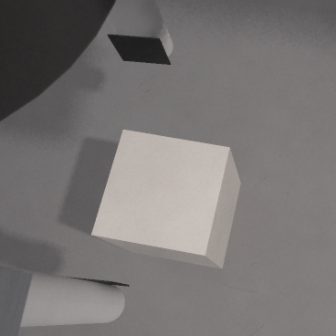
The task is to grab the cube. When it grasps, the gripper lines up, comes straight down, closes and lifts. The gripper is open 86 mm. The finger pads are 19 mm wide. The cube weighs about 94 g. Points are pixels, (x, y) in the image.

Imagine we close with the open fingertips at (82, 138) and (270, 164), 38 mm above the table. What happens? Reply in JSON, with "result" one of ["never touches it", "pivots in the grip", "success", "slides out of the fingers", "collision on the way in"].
{"result": "success"}
